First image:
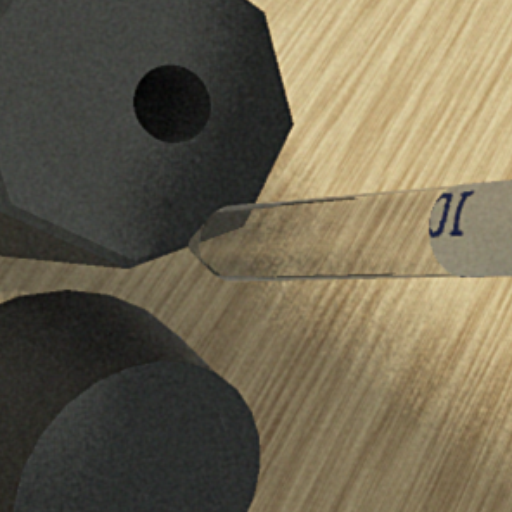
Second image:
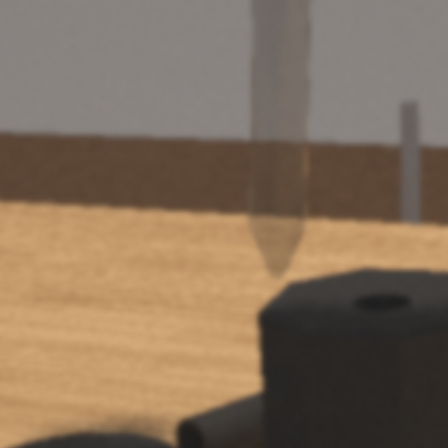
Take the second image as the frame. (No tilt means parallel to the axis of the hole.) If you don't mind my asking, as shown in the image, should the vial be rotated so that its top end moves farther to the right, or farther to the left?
Its top end should move 4.1° farther to the left.
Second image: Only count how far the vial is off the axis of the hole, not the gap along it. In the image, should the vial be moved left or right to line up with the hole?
Right
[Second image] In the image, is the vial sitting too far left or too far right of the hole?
Left
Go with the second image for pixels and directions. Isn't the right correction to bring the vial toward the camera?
No
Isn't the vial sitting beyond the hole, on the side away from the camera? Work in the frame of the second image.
No
